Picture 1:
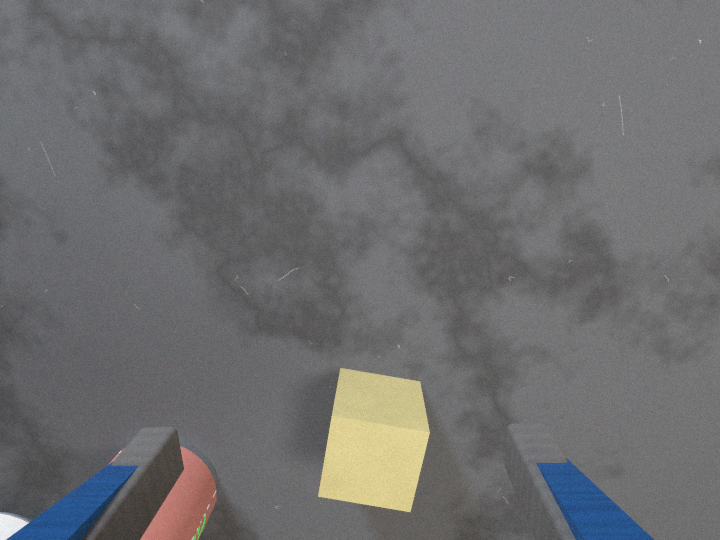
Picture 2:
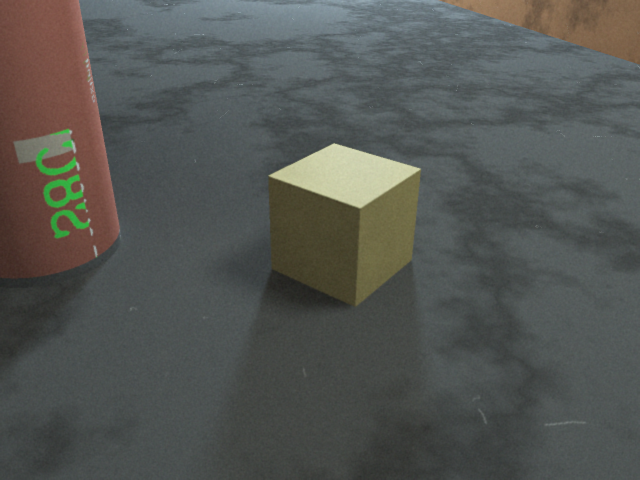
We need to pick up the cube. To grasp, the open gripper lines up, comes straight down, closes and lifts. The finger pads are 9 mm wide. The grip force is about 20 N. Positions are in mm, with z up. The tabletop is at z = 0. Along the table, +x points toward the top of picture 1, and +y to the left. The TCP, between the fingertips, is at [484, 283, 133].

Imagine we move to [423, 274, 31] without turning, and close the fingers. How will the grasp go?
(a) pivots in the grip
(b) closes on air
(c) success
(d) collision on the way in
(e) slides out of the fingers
c

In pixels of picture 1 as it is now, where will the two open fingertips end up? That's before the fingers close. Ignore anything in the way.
[305, 417] and [449, 415]
